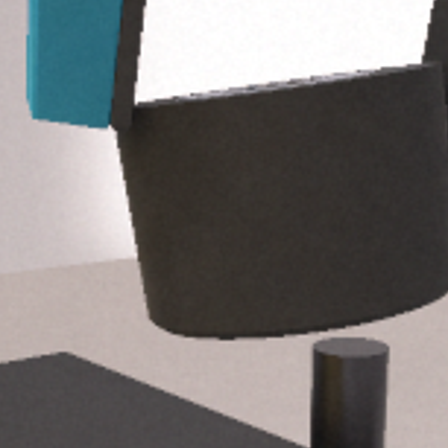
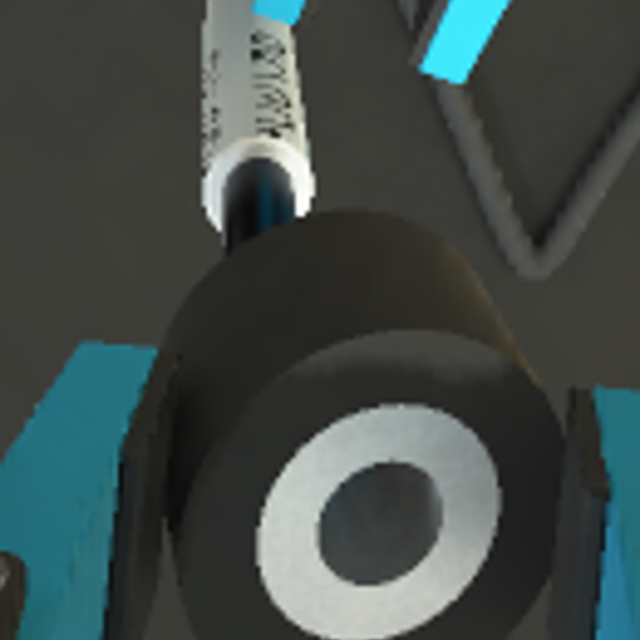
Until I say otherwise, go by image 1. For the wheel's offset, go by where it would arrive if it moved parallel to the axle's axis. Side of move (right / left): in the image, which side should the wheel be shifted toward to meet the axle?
Right

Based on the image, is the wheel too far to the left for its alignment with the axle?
Yes

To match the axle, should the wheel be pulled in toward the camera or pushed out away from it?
Pushed out

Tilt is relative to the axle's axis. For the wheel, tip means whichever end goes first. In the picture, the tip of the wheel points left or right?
right

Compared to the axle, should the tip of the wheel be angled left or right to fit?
Left.
